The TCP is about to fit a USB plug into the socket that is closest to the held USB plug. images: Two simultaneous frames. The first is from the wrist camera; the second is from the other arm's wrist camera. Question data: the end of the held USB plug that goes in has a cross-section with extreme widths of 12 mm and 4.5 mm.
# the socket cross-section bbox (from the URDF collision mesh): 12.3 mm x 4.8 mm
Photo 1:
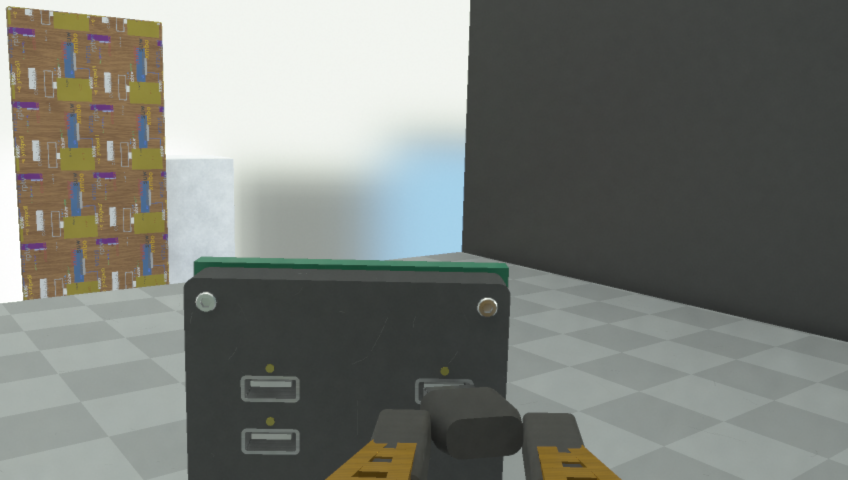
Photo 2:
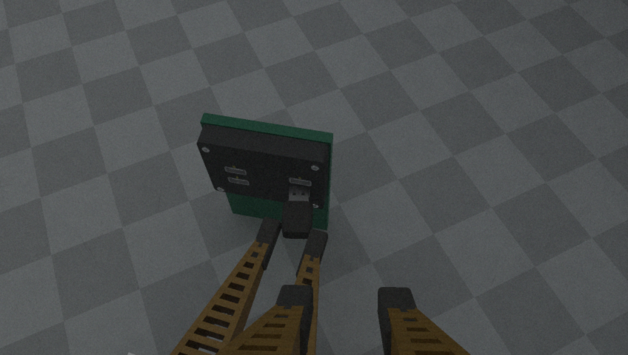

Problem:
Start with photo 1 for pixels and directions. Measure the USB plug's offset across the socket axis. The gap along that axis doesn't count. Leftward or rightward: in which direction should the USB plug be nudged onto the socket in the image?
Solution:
Leftward

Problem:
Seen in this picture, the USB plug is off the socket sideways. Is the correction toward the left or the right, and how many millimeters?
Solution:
Toward the left, 0.9 mm

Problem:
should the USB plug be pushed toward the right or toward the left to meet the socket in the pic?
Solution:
toward the left

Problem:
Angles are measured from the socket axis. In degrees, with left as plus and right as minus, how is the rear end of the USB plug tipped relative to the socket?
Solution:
-10°

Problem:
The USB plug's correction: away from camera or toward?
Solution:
Away from the camera.

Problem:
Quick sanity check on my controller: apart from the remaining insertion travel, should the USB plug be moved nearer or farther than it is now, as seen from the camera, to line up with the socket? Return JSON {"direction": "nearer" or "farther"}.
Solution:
{"direction": "farther"}

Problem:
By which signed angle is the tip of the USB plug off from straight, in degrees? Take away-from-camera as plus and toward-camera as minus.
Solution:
+5°

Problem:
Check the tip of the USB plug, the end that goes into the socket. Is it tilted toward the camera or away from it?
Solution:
Away from it

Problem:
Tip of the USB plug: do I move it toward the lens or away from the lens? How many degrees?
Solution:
Toward the lens, 5°
